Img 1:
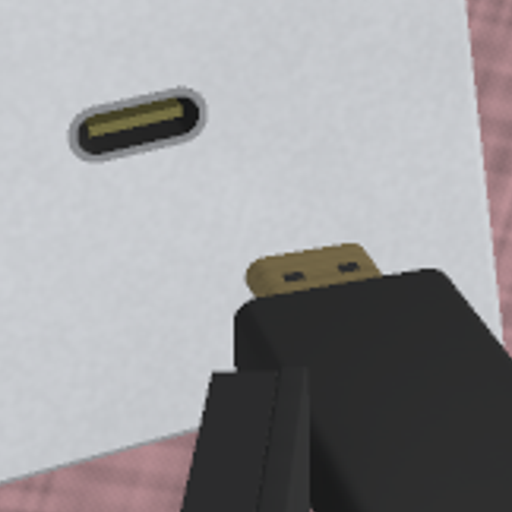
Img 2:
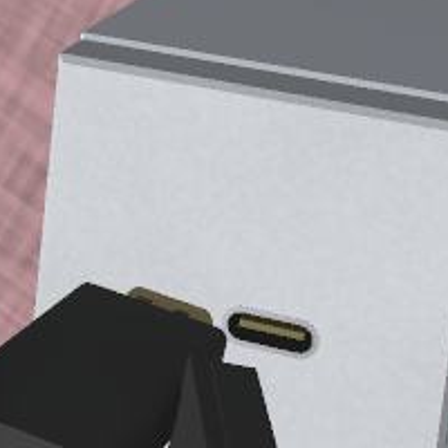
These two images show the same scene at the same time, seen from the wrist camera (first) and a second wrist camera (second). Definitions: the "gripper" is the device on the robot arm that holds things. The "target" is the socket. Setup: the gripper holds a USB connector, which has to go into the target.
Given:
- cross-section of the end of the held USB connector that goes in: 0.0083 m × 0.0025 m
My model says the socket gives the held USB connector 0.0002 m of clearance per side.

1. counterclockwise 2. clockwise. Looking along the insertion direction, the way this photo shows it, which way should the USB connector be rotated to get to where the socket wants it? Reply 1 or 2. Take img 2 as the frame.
1
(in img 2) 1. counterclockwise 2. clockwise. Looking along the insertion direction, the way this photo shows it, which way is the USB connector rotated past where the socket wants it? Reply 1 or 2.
2
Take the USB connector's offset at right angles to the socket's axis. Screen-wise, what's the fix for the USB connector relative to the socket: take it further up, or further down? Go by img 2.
Take it further down on the screen.
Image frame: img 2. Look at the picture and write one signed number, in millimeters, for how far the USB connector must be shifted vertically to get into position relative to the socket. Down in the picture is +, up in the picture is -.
+7 mm
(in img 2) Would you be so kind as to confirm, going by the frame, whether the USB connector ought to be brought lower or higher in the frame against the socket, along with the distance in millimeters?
Lower, 7 mm
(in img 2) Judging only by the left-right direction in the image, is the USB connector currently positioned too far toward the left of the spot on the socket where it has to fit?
Yes
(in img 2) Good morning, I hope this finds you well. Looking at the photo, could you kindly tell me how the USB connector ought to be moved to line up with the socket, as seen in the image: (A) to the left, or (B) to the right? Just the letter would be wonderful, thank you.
B
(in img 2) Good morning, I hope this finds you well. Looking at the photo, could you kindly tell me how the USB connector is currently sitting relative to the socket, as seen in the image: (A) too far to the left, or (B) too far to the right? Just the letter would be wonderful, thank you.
A
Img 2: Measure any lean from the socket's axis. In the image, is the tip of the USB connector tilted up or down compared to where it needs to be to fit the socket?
down
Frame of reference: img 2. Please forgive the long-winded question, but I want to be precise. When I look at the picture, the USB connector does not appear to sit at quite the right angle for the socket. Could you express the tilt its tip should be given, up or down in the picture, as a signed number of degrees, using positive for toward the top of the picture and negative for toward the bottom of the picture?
+5°
